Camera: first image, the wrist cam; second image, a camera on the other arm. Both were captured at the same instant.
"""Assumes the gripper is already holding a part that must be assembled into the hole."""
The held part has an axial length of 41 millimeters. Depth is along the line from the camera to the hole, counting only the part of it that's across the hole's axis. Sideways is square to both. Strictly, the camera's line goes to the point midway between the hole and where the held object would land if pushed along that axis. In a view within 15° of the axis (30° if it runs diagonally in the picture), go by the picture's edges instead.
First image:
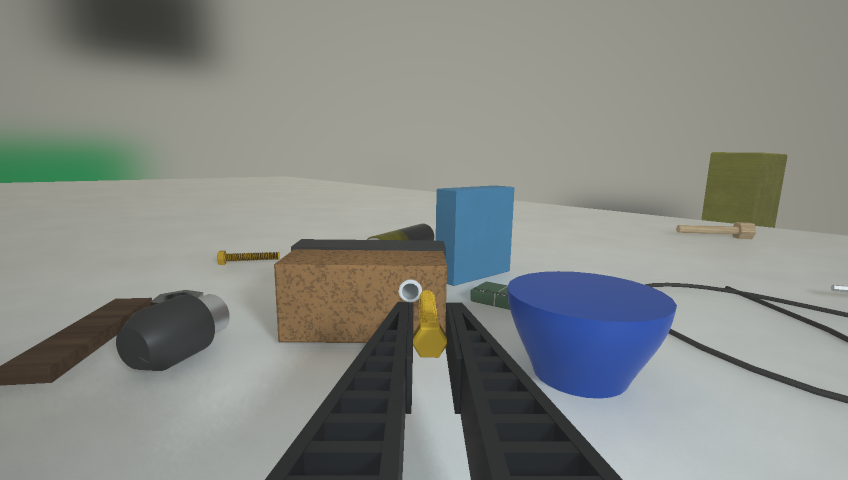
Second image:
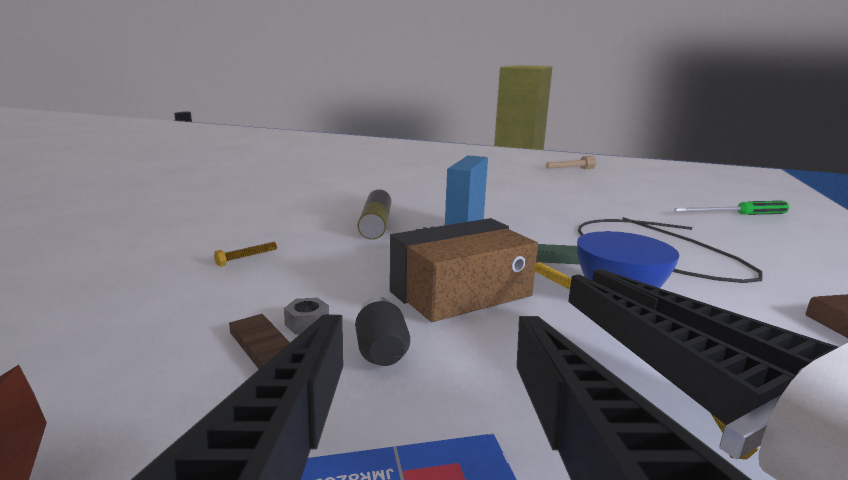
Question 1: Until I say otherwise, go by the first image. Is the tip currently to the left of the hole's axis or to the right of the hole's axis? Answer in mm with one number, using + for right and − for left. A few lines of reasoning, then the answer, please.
Tip at (426, 297), hole at (410, 291)
Gap along the axis ≈ 7.8 mm
Pushed straight in, it lands at (426, 290)
Its miss has a component of 16.2 px right
Scale that way ≈ 2.52 px/mm
Offset = 16.2 / 2.52 = 6.4 mm
Answer: +6.4
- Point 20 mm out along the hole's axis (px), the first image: (409, 309)
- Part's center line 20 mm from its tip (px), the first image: (428, 316)
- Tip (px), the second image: (537, 267)
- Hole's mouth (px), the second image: (519, 264)
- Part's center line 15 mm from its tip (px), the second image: (557, 277)
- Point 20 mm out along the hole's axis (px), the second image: (544, 278)
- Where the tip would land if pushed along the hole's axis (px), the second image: (528, 262)
